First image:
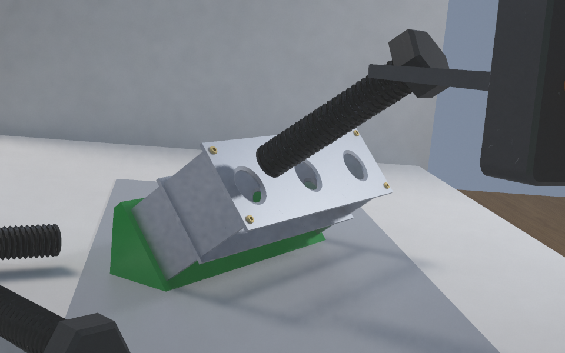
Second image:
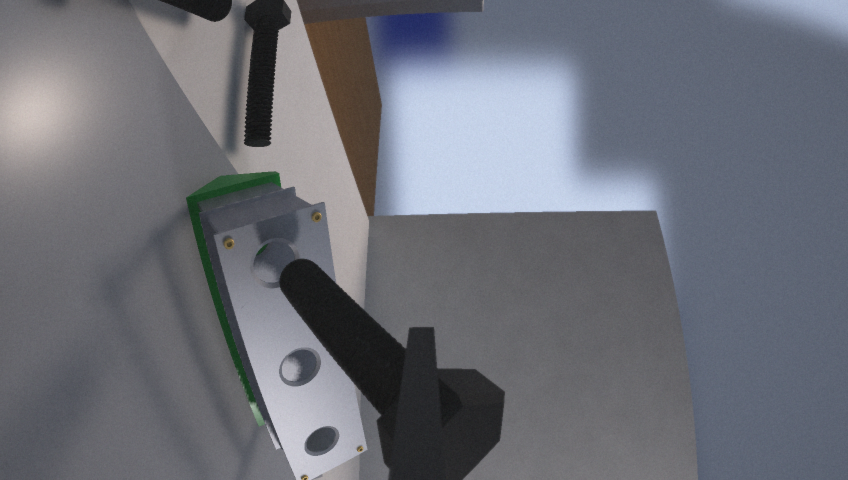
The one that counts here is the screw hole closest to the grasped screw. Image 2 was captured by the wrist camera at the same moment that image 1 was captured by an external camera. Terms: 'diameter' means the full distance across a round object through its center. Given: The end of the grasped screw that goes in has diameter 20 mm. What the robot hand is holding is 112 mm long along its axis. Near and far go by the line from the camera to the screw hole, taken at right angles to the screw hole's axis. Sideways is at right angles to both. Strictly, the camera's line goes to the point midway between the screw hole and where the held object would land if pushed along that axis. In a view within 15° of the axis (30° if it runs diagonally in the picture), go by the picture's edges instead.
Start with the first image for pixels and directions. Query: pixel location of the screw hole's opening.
(250, 185)

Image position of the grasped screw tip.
(267, 162)

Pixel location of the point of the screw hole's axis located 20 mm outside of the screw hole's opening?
(275, 166)

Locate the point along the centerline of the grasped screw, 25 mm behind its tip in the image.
(301, 141)

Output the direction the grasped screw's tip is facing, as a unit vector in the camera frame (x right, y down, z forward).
[-0.72, 0.45, 0.52]

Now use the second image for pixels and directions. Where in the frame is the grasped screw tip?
(299, 278)

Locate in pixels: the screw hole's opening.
(275, 263)

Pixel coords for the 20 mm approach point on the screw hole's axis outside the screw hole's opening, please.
(291, 279)

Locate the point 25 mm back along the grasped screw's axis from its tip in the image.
(321, 303)

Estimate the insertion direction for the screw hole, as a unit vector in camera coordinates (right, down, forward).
[-0.62, -0.30, 0.72]

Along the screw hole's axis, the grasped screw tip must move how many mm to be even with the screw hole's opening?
15 mm

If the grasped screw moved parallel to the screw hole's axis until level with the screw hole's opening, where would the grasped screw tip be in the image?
(287, 266)

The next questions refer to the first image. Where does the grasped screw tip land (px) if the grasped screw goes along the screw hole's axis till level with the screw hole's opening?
(249, 176)

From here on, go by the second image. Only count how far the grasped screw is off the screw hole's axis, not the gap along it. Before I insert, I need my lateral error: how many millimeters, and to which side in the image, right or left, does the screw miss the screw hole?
6 mm, right

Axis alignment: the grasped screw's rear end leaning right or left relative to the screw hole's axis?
left

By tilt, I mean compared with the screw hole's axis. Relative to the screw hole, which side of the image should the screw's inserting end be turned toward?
Left

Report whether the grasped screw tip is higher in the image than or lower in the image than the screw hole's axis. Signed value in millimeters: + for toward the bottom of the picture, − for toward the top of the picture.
3

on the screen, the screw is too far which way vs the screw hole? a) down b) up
a

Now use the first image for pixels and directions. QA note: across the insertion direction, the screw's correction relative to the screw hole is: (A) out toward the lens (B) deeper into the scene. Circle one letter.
A

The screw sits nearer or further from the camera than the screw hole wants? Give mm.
Further, 5 mm.
